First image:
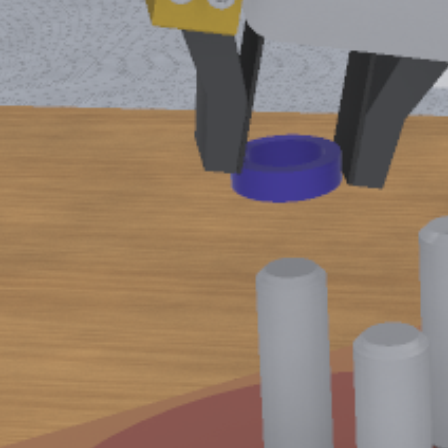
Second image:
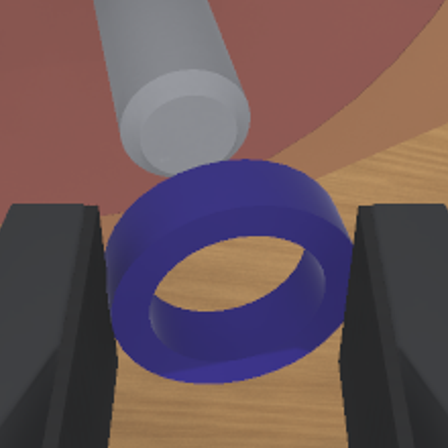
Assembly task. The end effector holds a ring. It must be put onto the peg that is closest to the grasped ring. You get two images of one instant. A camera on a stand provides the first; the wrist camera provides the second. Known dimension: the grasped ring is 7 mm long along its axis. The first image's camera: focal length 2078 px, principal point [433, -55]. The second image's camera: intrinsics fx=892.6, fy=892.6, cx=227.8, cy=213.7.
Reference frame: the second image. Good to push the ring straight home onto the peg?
Yes. It's lined up and straight, so push it straight on.
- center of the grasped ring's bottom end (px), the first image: [286, 182]
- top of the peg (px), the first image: [290, 267]
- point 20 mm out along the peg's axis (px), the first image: [286, 178]
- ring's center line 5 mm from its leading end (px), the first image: [285, 160]
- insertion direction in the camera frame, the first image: [0.03, 0.97, 0.24]
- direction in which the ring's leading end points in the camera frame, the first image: [0.03, 0.97, 0.24]
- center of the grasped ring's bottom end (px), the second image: [223, 252]
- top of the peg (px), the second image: [189, 136]
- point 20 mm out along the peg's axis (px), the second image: [225, 259]
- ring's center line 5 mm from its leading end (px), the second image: [234, 290]
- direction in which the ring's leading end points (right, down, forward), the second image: [-0.21, -0.65, 0.73]
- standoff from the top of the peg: 19.1 mm
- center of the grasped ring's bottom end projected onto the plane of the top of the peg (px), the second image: [189, 136]
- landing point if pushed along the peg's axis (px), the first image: [290, 267]
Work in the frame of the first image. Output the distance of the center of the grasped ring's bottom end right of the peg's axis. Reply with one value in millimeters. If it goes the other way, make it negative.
0.0
